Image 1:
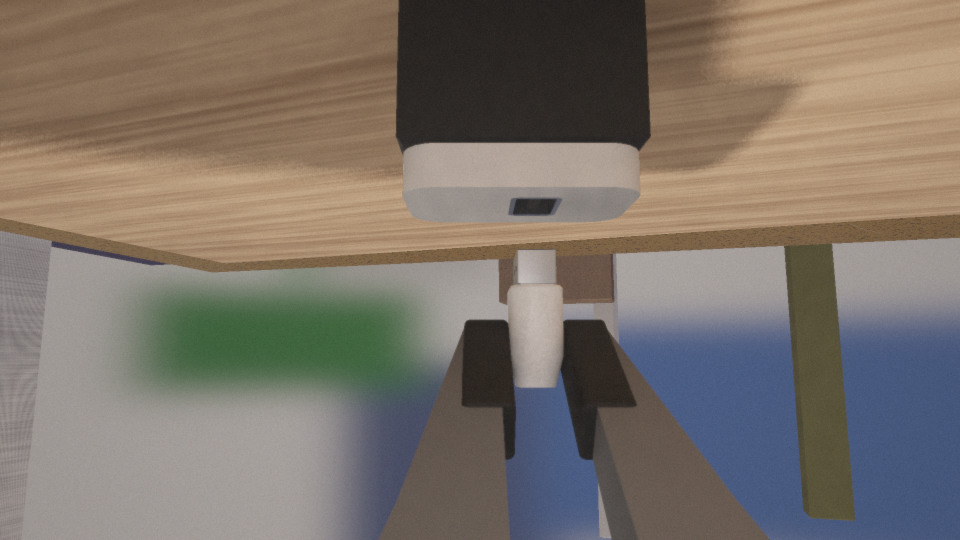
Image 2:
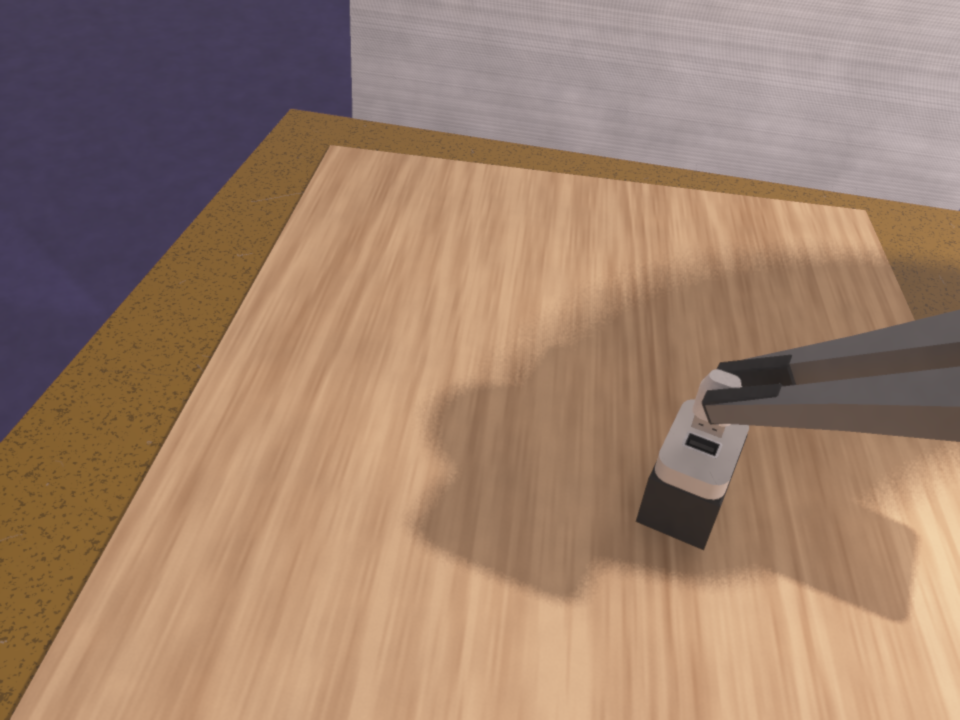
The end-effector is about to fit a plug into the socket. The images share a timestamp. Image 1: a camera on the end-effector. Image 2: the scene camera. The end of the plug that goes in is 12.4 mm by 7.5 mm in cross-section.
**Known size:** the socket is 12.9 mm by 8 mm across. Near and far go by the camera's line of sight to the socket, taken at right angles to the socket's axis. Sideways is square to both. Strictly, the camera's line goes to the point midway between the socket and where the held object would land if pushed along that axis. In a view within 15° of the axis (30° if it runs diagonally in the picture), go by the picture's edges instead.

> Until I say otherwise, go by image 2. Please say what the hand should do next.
It's lined up and straight, so push it straight in.
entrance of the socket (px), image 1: [533, 207]
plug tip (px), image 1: [533, 254]
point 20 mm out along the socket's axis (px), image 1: [535, 304]
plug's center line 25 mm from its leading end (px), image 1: [535, 380]
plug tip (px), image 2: [708, 427]
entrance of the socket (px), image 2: [702, 444]
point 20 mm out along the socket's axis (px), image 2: [714, 408]
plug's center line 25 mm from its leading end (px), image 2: [724, 380]
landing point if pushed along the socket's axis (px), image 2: [702, 444]
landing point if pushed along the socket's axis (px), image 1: [533, 206]
